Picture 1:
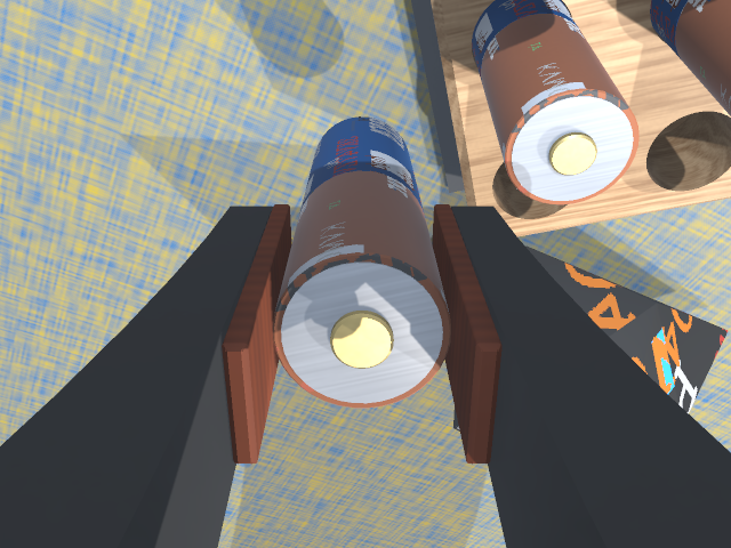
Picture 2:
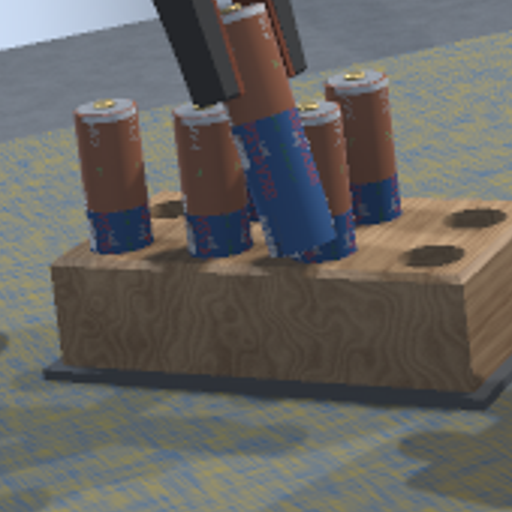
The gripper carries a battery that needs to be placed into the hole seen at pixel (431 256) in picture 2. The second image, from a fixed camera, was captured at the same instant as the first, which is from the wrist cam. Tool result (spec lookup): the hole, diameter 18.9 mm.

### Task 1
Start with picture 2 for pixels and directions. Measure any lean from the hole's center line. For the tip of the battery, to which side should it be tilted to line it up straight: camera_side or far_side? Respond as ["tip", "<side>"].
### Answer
["tip", "far_side"]
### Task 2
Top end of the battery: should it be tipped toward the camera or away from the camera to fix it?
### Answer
toward
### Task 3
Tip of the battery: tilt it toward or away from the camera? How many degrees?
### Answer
Away, 10.7°
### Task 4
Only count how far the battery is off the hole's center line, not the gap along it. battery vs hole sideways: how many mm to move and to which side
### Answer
33 mm, right
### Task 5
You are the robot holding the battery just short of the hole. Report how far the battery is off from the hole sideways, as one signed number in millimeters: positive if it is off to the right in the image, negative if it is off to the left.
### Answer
-33 mm
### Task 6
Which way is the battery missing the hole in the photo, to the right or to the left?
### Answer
It's missing it to the left.
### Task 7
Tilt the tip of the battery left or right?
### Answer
Left
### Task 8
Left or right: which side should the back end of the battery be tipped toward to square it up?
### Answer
Right
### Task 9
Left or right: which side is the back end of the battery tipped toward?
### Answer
Left
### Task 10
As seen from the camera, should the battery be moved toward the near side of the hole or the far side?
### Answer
far
